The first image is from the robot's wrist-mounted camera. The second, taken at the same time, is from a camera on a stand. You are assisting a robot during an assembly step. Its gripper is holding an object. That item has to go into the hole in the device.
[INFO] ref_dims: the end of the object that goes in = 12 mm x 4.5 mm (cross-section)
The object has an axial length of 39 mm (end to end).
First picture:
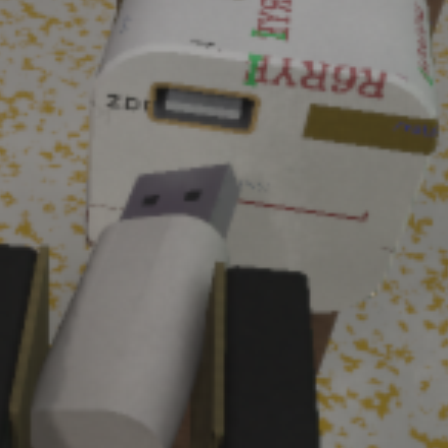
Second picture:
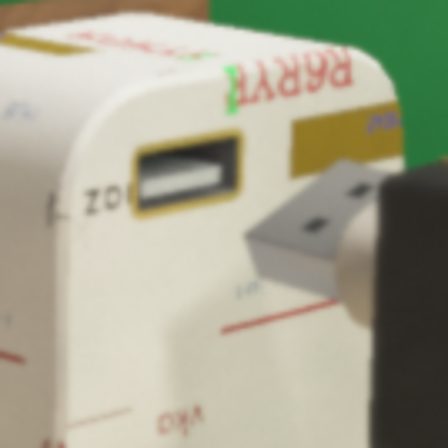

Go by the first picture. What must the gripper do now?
Tilt the object's rear end 6.6° to the right, pivoting on its tip. Turn it 24.8° clockwise, as seen from its rear end. Shift the object 1.7 mm toward the viewer. Then guide it straight in.
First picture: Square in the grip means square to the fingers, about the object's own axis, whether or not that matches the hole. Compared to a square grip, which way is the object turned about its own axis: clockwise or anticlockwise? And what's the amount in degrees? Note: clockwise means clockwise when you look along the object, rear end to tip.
24.8° anticlockwise
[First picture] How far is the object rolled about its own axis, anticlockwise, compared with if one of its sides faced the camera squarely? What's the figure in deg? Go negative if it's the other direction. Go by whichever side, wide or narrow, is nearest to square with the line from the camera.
33.8
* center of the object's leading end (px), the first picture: (188, 182)
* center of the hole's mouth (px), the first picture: (202, 108)
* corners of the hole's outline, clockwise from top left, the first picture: (155, 85), (255, 99), (249, 130), (152, 117)
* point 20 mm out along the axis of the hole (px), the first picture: (184, 213)
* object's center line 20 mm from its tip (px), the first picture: (145, 299)
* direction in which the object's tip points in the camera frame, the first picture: [0.32, -0.68, 0.66]
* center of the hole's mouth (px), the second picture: (188, 173)
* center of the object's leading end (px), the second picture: (298, 218)
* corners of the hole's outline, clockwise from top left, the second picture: (137, 153), (239, 134), (237, 191), (136, 213)
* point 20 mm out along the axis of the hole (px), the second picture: (369, 212)
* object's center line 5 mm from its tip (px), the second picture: (340, 229)
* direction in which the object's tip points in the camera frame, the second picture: [-0.62, -0.21, 0.75]
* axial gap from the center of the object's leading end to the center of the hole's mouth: 12.6 mm
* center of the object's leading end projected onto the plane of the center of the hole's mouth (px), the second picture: (187, 193)
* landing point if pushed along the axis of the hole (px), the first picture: (200, 119)
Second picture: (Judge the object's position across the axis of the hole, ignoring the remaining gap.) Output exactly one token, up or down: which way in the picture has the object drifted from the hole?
down
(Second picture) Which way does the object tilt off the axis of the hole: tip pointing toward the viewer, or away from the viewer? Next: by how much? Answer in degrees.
6.4° away
